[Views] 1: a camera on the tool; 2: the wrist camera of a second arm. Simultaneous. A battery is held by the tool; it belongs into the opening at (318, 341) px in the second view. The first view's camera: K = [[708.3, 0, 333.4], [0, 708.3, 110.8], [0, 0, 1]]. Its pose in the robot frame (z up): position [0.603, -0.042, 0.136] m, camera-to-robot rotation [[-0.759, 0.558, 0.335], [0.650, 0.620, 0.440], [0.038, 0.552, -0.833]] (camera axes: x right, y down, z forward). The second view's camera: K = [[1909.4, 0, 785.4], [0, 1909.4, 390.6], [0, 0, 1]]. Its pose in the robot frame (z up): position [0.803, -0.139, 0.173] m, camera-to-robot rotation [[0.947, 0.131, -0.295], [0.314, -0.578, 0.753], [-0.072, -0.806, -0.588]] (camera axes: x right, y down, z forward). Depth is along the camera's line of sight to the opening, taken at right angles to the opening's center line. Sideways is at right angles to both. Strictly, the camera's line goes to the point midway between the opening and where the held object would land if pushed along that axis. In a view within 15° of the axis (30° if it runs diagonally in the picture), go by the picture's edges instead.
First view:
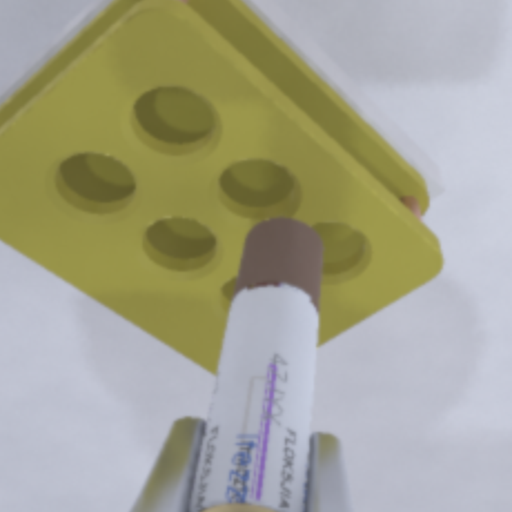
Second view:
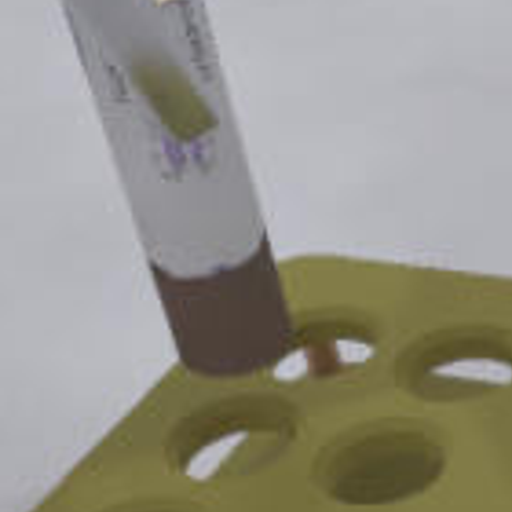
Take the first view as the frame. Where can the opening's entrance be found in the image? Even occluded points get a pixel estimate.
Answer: (328,254)
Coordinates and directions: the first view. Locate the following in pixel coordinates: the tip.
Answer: (284,246)
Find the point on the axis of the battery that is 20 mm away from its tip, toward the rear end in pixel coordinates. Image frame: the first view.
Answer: (271,334)
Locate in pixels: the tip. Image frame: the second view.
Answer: (236,343)
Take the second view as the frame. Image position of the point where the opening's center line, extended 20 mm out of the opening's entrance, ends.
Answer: (284,212)
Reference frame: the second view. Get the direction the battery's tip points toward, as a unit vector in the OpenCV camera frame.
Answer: [0.05, 0.76, 0.65]
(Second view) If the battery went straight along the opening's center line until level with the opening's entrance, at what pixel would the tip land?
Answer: (254,402)
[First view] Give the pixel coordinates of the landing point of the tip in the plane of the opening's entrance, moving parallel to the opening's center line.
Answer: (285,211)
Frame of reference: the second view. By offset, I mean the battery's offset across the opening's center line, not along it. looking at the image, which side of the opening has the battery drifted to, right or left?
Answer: left
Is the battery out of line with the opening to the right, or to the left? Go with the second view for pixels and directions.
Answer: left
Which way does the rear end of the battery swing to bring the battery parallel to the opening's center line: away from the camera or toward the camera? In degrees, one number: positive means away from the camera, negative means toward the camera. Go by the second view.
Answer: 4
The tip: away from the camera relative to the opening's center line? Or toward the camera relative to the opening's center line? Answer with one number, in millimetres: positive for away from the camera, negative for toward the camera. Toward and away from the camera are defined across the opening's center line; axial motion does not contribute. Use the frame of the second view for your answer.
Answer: -10.3
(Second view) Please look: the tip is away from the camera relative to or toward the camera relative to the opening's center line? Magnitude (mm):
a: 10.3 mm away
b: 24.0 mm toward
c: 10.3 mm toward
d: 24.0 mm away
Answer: c
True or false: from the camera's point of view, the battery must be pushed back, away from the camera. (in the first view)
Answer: True
